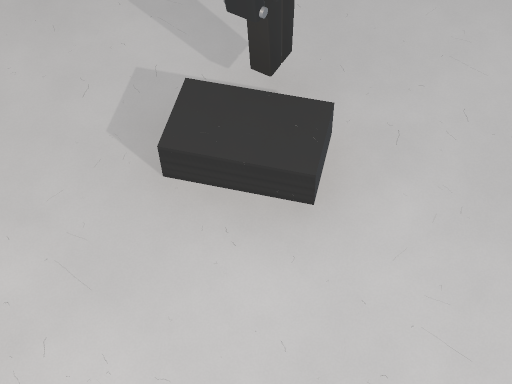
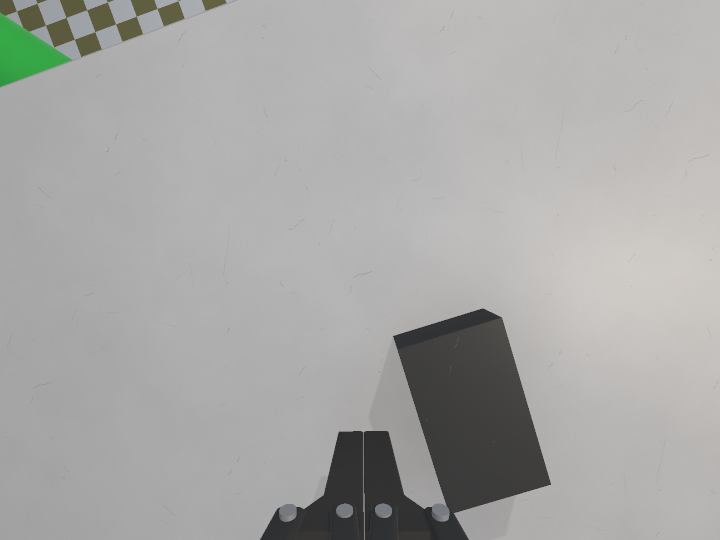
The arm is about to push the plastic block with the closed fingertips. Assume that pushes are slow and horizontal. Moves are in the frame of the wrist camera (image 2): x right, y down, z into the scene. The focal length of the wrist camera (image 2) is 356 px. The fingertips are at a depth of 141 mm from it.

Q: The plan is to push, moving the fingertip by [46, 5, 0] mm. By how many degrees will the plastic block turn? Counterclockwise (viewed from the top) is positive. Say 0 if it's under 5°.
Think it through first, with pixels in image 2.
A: The push goes from [363, 445] to [479, 458].
In image 2, it goes mostly right.
The center of mass is at [467, 405]. Projected to the push's height, it's at [471, 412].
The push's line passes below the center of mass.
Pushing right, below the center of mass, turns it counterclockwise.
Answer: 37
